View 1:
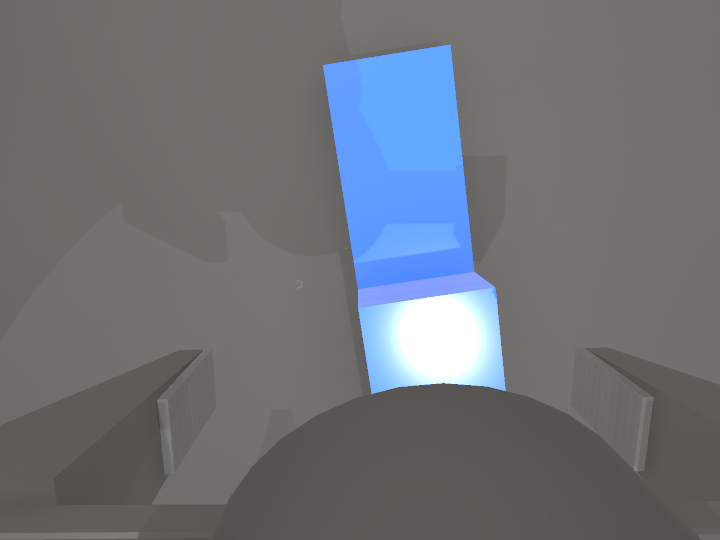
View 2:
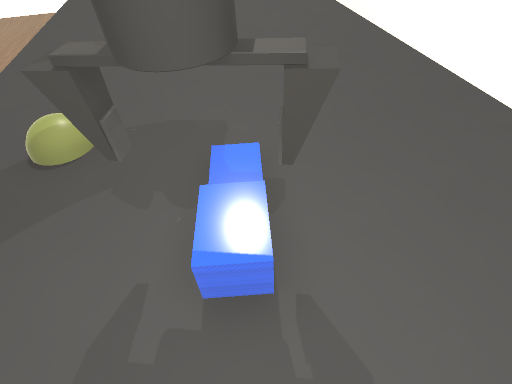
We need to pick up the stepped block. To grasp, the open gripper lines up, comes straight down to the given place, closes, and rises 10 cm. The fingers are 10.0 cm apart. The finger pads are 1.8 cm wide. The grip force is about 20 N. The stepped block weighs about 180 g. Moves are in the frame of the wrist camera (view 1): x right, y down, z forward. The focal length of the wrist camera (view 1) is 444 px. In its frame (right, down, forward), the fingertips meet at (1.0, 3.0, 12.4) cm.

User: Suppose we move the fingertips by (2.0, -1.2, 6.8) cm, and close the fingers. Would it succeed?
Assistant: Yes.

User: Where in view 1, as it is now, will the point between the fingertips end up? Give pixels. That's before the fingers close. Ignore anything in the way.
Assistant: (427, 312)

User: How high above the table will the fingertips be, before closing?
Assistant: 1.0 cm

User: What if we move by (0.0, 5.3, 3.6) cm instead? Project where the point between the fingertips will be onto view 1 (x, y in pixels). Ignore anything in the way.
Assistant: (386, 500)

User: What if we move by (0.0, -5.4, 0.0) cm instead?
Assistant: (394, 183)
